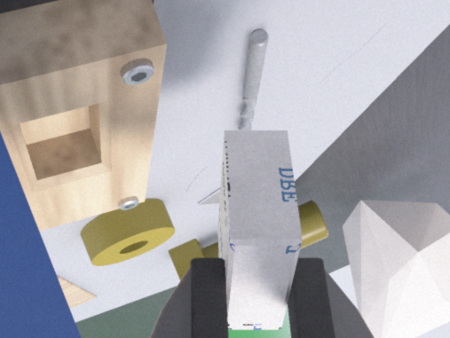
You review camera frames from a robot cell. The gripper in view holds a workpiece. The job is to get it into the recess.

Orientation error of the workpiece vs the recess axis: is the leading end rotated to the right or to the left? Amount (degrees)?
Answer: Right, 14 degrees

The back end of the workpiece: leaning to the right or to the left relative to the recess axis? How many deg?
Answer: Left, 14 degrees

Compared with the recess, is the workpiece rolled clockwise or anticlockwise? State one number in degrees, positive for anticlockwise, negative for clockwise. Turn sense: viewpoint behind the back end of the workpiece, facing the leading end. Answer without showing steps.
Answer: 2

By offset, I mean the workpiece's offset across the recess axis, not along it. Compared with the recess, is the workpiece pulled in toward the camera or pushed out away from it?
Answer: Pushed out

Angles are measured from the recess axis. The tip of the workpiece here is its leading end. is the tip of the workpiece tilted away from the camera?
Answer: yes

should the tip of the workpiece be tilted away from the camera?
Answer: no

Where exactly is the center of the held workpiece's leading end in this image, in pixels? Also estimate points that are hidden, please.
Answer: (249, 179)

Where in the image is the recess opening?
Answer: (67, 151)

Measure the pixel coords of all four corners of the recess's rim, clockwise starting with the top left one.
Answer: (20, 128), (101, 107), (103, 170), (39, 187)

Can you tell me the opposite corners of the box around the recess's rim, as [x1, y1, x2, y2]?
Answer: [20, 107, 103, 187]

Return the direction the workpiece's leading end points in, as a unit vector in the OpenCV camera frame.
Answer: [0.00, -0.82, 0.57]

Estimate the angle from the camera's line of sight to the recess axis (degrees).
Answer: 67 degrees

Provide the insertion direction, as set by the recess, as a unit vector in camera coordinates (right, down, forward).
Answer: [-0.31, -0.94, 0.13]

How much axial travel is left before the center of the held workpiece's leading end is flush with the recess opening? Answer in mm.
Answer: 17.0 mm

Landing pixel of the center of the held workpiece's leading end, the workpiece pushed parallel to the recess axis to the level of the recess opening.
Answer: (225, 113)

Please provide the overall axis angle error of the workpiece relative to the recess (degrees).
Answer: 32 degrees

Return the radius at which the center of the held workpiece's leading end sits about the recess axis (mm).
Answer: 38.2 mm
